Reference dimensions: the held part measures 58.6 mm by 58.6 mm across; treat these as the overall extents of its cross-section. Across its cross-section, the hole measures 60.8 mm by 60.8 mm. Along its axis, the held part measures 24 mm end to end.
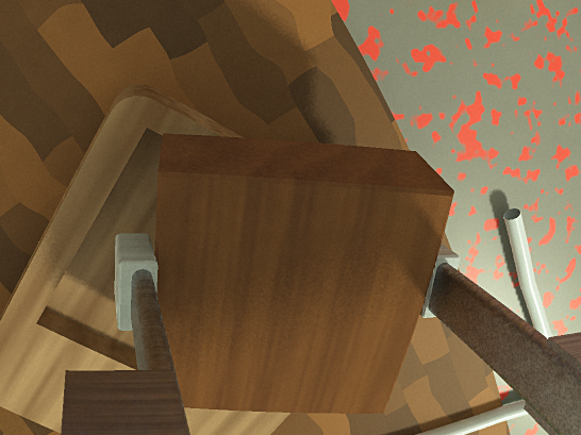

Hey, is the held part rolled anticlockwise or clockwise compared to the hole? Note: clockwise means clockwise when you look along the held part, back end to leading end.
anticlockwise
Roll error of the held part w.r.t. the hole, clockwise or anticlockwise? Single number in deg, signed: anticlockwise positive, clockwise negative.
27
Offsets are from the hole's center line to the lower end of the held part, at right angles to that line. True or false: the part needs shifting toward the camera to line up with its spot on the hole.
False
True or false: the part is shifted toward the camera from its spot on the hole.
True
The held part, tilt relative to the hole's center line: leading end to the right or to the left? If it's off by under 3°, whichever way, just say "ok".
right
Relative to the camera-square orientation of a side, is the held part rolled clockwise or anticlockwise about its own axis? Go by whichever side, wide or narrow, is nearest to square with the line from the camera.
clockwise
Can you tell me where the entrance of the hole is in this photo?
[193, 287]
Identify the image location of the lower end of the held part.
[278, 255]
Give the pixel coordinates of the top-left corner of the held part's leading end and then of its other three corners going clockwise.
[166, 135], [411, 152], [361, 351], [156, 341]
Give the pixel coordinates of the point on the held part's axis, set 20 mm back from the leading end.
[289, 302]
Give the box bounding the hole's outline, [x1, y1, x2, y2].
[36, 127, 356, 409]
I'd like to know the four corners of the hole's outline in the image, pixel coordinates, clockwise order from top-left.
[146, 127], [356, 245], [226, 409], [36, 323]
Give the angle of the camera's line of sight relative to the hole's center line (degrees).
30°
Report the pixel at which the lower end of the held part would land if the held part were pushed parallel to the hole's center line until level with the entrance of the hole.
[275, 249]
